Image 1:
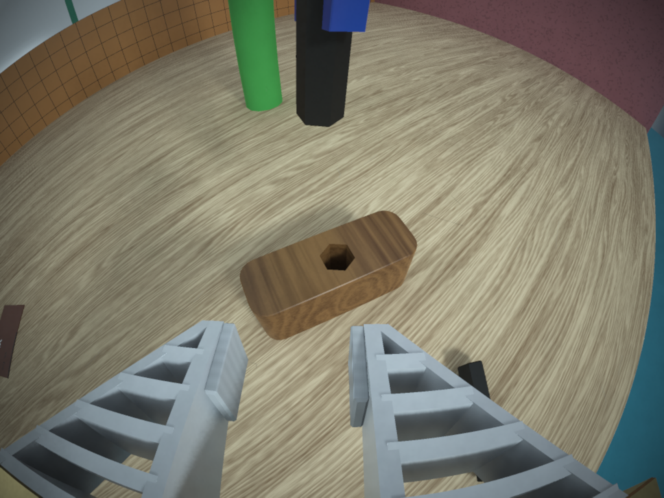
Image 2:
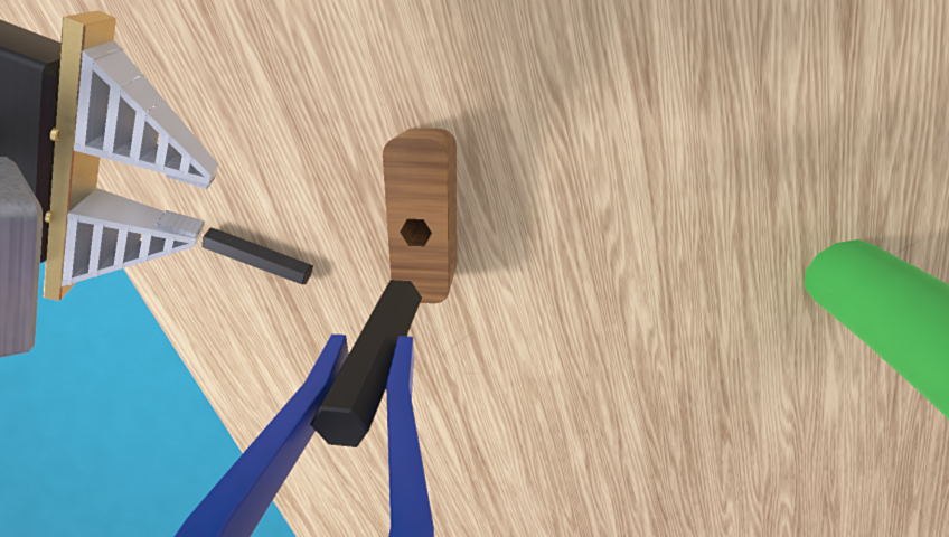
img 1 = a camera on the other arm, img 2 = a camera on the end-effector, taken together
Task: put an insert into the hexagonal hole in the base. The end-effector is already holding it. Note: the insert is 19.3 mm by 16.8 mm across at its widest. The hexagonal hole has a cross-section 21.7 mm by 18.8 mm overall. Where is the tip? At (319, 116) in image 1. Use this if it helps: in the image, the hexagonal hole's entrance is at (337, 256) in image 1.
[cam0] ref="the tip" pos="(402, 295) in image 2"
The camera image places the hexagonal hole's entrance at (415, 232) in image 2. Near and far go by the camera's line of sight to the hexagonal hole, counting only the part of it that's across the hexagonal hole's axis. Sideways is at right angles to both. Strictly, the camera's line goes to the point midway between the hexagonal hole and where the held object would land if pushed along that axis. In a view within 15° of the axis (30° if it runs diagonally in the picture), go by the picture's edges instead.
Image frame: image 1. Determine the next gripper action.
Swing the insert's back end 4.2° left, pivoting on its tip. Move the insert 6.6 mm right and 9.8 mm towards the camera. Then guide it straight in.
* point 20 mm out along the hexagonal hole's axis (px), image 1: (337, 237)
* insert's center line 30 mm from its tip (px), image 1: (323, 47)
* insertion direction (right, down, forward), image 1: [0.01, 0.55, 0.84]
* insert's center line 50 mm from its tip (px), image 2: (368, 365)
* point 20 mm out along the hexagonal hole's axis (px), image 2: (409, 243)
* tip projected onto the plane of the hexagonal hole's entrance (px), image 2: (433, 230)
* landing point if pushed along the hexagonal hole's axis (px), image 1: (326, 243)

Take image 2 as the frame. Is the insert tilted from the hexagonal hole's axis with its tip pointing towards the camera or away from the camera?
towards

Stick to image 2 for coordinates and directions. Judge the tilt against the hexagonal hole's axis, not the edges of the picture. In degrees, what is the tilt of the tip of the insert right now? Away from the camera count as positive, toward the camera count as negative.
-4.1°
